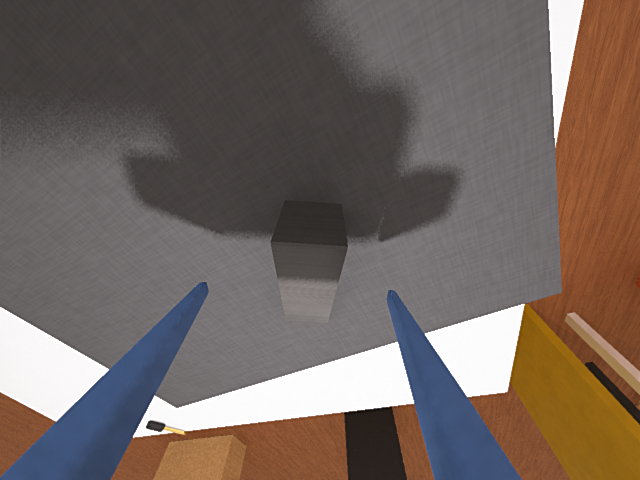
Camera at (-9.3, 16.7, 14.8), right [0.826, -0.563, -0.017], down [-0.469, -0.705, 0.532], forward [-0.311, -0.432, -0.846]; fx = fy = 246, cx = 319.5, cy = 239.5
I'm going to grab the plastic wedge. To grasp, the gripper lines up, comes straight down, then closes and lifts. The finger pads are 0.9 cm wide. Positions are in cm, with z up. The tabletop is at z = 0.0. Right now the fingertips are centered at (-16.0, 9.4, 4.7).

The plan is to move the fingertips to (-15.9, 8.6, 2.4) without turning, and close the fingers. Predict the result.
It's held firmly, and lifts cleanly.

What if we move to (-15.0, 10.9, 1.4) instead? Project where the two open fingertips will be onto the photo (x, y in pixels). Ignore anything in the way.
(220, 229) and (379, 236)

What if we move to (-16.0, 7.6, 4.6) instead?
(231, 304) and (400, 311)

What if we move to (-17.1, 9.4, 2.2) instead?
(211, 267) and (363, 274)

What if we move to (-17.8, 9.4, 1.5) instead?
(208, 265) and (353, 272)
